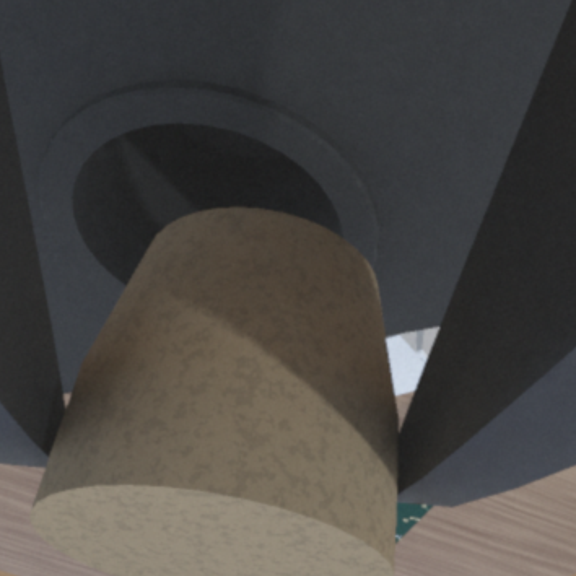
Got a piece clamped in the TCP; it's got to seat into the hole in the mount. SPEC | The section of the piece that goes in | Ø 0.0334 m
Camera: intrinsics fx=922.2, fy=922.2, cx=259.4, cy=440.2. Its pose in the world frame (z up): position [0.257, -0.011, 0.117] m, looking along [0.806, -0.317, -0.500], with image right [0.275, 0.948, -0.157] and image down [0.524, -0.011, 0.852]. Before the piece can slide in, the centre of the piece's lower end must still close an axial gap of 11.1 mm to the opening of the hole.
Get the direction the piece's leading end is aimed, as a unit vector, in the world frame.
[-0.11, 0.03, -0.99]

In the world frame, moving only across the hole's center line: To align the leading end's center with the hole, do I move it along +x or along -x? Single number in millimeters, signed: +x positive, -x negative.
+3

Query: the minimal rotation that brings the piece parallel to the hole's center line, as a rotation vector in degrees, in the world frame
[-2, -6, 0]

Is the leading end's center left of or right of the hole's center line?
Right

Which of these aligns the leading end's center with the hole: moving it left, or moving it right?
Left

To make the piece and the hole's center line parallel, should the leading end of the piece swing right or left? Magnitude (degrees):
Right, 1°

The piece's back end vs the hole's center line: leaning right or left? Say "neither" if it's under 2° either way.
neither

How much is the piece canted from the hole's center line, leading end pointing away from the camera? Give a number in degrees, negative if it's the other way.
-6

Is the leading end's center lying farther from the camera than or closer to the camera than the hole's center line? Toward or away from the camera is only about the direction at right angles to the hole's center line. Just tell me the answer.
Closer

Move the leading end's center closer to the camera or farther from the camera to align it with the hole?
Farther

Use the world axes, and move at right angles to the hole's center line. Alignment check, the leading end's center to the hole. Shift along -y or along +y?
-y
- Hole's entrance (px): (206,233)
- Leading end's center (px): (261,282)
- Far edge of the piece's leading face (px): (245,338)
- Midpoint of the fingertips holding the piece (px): (227,468)
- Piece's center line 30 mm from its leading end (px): (214,537)
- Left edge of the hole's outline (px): (72,201)
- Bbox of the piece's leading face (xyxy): [147, 207, 377, 342]
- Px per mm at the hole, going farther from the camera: 5.5
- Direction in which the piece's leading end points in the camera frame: [0.15, -0.90, 0.40]
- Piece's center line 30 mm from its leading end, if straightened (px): (212,524)
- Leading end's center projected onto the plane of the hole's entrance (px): (276,210)
